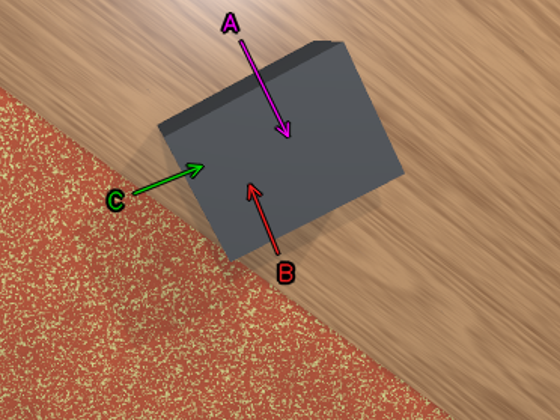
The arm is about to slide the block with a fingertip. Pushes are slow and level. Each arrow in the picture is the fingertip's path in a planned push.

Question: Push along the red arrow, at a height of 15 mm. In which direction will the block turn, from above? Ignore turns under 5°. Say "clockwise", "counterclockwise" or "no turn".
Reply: clockwise
